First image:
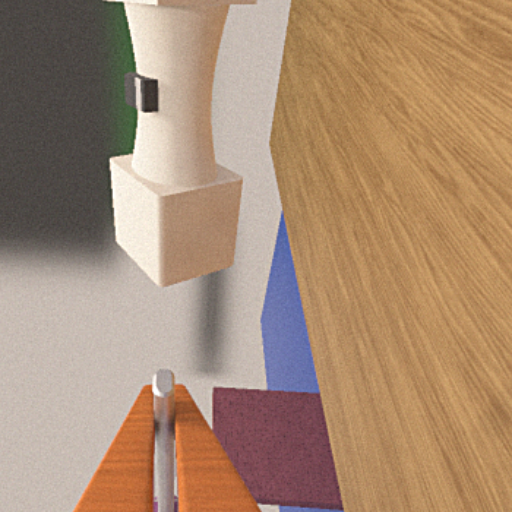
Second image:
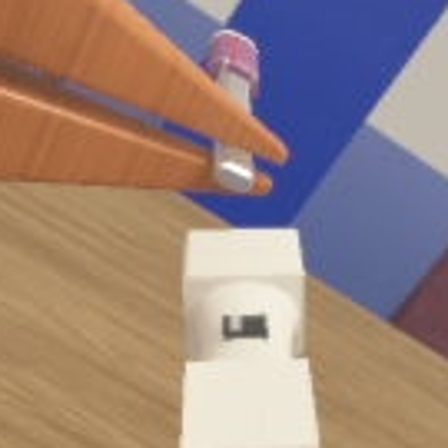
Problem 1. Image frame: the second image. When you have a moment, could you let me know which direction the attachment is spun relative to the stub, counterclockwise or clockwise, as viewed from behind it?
Counterclockwise
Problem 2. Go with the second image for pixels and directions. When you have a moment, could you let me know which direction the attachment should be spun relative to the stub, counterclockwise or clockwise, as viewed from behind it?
Clockwise
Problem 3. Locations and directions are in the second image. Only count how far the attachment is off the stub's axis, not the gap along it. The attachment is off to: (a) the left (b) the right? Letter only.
b
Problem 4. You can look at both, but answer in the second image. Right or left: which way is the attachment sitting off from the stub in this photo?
right
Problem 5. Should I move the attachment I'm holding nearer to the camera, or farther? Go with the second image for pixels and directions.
I should move it nearer.
